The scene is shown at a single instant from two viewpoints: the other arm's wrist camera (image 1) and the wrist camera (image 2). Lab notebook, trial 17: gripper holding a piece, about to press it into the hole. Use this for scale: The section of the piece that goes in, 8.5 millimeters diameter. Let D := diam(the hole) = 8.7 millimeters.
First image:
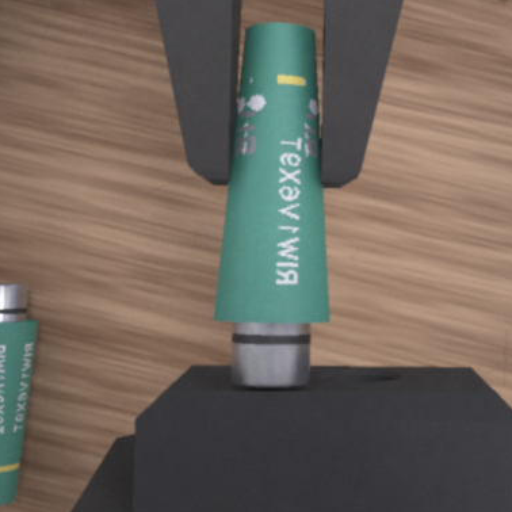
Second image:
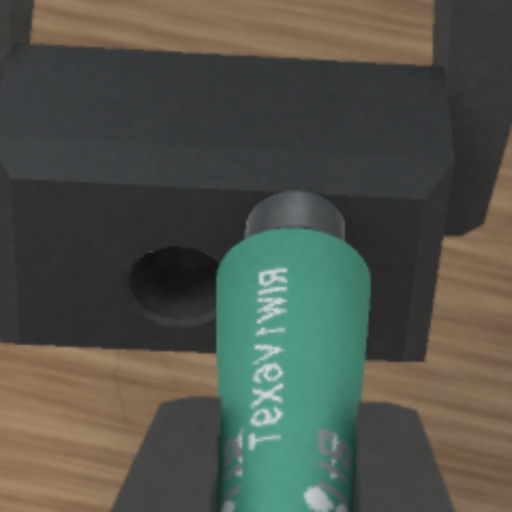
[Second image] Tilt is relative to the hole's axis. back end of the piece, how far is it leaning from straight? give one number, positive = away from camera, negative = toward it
+3°

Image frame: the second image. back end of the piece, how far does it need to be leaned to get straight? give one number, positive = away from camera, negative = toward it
-3°

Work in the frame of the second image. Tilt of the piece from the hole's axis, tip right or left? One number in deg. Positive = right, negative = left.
0

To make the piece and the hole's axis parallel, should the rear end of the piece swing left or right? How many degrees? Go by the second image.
0°

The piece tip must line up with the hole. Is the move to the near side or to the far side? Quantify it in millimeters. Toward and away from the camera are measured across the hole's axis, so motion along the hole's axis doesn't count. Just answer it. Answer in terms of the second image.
Far side, 8.4 mm

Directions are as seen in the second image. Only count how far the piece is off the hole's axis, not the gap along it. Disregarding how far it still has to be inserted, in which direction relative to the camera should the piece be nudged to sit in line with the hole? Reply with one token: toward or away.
away

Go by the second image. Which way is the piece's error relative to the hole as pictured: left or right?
Right

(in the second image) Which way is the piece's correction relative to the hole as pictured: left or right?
Left
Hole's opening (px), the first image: (359, 375)
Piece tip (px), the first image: (270, 382)
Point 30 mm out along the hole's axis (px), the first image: (362, 119)
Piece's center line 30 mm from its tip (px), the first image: (278, 108)
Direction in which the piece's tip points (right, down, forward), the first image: [-0.02, 0.99, -0.11]
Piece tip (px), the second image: (295, 225)
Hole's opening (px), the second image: (178, 287)
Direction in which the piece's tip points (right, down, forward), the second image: [0.00, -0.58, 0.82]
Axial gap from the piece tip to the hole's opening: 0.4 mm
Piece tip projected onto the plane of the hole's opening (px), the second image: (296, 222)
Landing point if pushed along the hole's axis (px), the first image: (270, 386)

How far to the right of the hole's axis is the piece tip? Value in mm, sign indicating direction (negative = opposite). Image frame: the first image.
-10.0

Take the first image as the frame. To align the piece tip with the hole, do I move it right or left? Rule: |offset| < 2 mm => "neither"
Right
